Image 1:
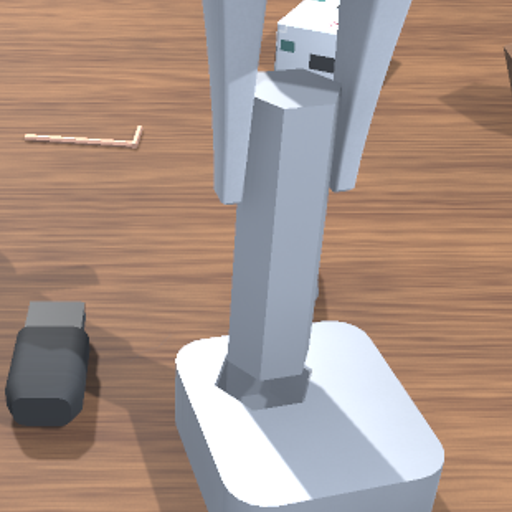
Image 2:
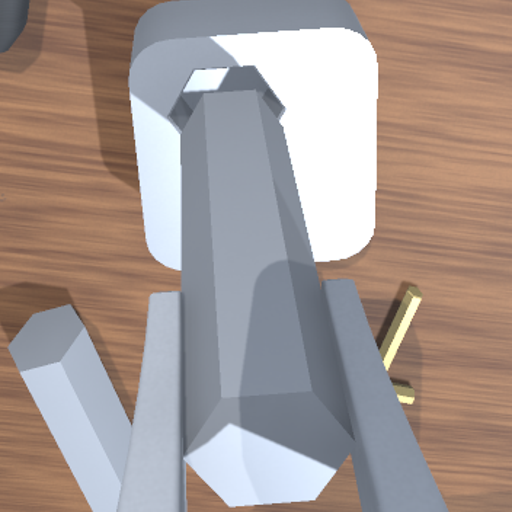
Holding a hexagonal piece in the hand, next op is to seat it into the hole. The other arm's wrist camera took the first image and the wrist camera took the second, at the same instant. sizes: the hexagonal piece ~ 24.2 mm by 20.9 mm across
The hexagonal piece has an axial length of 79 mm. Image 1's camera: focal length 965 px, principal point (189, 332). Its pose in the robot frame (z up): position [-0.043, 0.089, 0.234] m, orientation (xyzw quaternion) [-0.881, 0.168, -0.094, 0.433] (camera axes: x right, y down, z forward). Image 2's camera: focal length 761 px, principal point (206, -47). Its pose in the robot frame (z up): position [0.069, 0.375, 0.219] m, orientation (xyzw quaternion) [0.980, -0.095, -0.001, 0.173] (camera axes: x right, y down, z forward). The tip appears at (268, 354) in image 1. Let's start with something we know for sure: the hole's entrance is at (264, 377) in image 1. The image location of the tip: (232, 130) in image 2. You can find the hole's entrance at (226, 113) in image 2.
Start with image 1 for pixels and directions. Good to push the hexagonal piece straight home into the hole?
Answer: Yes. It's lined up and straight, so slide it straight in.
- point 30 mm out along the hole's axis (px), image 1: (271, 291)
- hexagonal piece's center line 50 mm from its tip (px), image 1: (283, 197)
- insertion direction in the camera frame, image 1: [-0.02, 0.79, 0.61]
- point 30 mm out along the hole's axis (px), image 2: (234, 190)
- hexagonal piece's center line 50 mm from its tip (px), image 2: (250, 292)
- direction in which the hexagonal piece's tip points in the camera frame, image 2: [-0.03, -0.34, 0.94]
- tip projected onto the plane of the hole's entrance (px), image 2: (229, 112)
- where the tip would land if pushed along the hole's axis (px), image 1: (266, 376)
